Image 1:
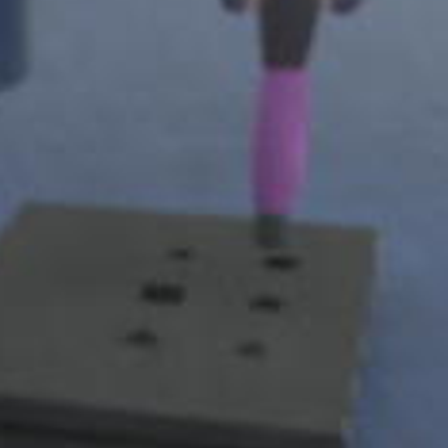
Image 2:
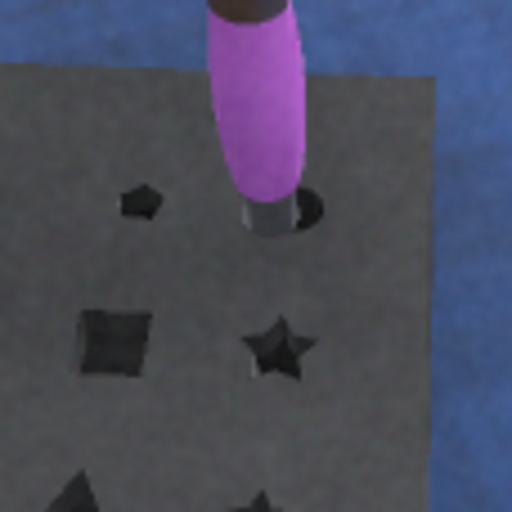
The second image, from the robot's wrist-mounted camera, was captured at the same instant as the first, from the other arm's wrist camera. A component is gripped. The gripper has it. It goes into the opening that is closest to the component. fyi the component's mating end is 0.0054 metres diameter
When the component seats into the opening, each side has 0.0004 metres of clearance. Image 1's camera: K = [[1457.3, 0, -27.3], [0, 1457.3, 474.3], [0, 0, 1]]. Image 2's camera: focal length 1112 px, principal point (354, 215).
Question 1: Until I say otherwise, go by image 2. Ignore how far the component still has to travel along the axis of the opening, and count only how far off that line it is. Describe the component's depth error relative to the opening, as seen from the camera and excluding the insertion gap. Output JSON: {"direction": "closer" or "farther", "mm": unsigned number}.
{"direction": "closer", "mm": 5}

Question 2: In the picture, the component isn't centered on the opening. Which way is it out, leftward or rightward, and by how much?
Leftward, 2 mm
